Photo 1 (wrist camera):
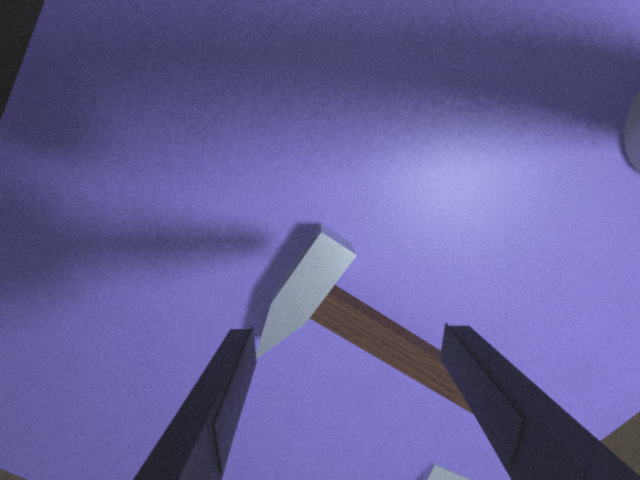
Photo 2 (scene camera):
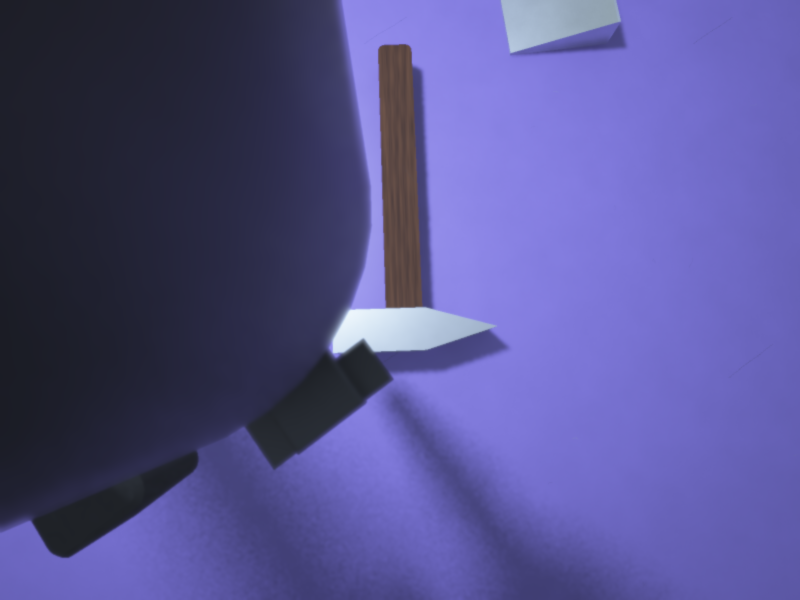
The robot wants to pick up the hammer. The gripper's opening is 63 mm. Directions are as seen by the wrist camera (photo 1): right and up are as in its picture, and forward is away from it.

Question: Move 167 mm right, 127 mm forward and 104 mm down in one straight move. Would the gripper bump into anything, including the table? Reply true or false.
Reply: false

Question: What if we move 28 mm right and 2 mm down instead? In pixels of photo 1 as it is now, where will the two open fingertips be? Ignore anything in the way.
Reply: [337, 350] and [523, 347]

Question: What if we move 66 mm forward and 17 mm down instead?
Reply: [283, 328] and [389, 326]

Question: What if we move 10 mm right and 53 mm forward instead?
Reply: [298, 305] and [415, 303]

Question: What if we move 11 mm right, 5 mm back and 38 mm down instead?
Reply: [286, 472] and [484, 468]

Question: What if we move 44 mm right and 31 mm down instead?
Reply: [387, 438] and [573, 434]

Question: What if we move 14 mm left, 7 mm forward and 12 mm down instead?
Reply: [221, 368] and [394, 365]

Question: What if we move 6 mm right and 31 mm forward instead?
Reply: [285, 317] and [424, 315]

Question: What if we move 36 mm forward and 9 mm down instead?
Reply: [273, 333] and [405, 331]
